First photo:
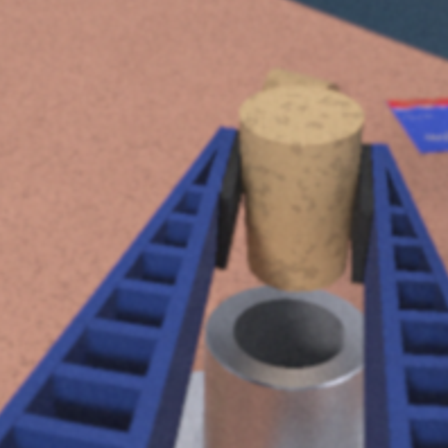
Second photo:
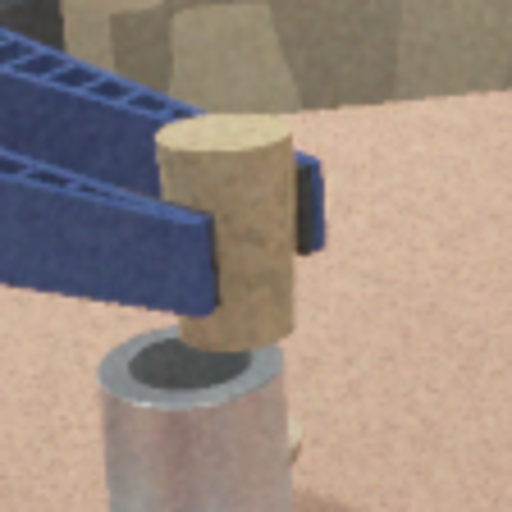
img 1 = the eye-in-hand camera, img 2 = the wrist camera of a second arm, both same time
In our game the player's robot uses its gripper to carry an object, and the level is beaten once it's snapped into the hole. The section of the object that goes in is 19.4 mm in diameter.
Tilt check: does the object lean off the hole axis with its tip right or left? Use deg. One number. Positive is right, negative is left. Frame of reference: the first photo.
2

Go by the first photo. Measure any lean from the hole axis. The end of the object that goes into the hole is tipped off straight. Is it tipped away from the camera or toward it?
away

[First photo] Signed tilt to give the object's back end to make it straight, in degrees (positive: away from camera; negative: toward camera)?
+2°

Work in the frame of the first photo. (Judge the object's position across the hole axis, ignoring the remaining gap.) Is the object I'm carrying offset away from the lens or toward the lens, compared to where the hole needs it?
It's offset away from the lens.

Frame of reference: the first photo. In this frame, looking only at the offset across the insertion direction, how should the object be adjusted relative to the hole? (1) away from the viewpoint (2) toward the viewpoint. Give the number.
2

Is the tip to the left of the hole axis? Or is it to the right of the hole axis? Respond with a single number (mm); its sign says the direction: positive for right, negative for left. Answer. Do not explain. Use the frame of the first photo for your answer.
0.2
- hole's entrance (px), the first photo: (289, 332)
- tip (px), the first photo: (297, 261)
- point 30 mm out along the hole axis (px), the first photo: (301, 192)
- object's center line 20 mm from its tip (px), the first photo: (299, 170)
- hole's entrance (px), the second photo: (190, 361)
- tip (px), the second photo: (237, 328)
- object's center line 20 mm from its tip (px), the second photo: (229, 203)
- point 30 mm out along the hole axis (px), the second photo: (177, 182)
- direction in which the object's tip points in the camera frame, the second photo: [0.05, 0.98, 0.19]
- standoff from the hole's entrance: 8.4 mm
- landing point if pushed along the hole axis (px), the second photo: (240, 378)
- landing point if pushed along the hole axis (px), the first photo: (294, 296)
